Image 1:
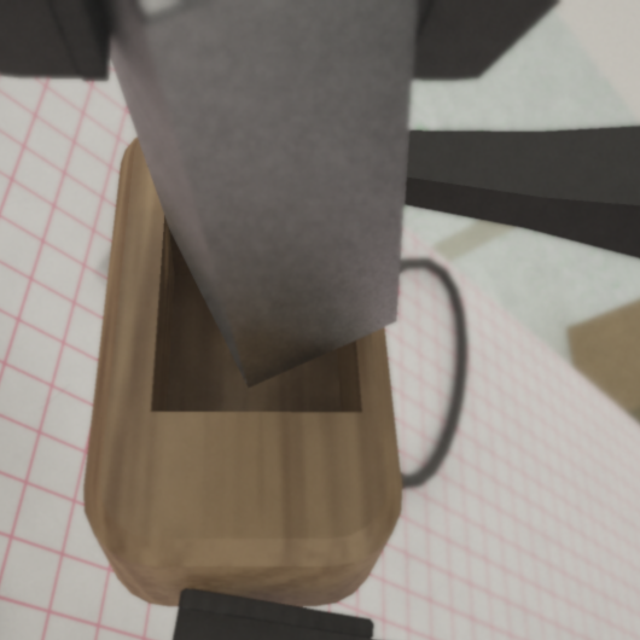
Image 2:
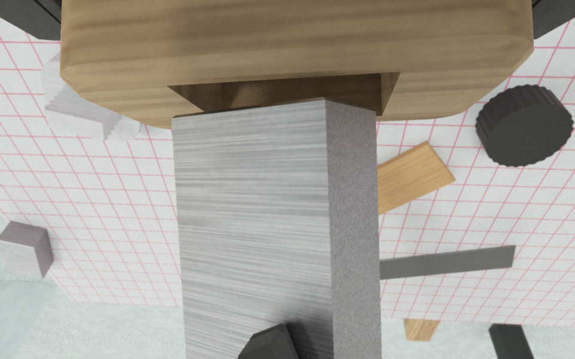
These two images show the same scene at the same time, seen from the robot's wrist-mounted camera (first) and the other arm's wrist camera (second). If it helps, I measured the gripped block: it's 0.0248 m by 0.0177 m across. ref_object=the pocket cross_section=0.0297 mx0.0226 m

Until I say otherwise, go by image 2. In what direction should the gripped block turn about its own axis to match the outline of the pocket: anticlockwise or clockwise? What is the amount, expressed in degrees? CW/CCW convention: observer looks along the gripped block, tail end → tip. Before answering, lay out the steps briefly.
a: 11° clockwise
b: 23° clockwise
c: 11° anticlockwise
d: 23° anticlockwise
Across its tip, its midline runs from [214, 118] to [351, 103]
Matched to the pocket, that would run from [198, 116] to [357, 107]
So it's rolled about 23° anticlockwise
So: b
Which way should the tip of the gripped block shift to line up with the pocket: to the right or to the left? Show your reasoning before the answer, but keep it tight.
Tip at [275, 111], pocket at [290, 103]
Gap along the axis ≈ 1.9 mm
Pushed straight in, it lands at [275, 99]
Its miss has a component of 15.5 px to the left
Scale that way ≈ 6.6 px/mm
Offset = 15.5 / 6.6 = 2.3 mm
So: Right
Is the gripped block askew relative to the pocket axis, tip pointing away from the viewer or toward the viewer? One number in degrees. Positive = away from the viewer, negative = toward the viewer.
-8
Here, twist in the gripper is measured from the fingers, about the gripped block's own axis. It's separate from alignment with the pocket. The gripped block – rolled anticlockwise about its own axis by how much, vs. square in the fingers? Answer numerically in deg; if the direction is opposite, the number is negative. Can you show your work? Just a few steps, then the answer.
Across its tip, its midline runs from [214, 118] to [351, 103]
Square in the fingers, that would run from [198, 116] to [357, 107]
So it's rolled about 23° anticlockwise
So: 23
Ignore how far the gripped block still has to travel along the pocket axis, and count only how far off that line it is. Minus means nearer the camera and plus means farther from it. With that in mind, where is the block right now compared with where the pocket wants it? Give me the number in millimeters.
-2.1 mm
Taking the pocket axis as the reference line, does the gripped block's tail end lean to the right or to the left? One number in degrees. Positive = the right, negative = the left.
2
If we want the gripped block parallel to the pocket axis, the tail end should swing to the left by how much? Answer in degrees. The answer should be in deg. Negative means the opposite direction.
2
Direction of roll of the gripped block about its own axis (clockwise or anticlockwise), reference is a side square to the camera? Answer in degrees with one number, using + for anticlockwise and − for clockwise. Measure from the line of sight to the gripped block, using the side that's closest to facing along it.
33
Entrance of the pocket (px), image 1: [255, 297]
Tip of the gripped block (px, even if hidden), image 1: [276, 274]
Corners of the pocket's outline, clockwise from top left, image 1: [165, 200], [344, 202], [362, 412], [150, 411]
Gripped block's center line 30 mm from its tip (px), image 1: [239, 57]
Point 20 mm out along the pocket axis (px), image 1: [259, 174]
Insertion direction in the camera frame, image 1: [-0.01, 0.51, 0.86]
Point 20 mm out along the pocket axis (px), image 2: [292, 233]
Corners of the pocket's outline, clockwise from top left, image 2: [166, 85], [401, 71], [381, 116], [221, 123]
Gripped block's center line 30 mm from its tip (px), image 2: [283, 308]
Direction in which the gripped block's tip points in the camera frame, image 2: [-0.04, -1.00, -0.07]
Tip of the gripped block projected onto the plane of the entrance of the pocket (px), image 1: [275, 284]
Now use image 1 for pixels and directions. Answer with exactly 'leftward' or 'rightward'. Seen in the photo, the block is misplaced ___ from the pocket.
rightward
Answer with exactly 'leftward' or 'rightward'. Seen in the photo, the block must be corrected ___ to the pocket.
leftward
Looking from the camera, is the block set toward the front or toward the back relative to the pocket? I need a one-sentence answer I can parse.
It is set toward the back.
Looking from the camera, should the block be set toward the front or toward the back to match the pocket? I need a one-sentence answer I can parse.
It should be set toward the front.
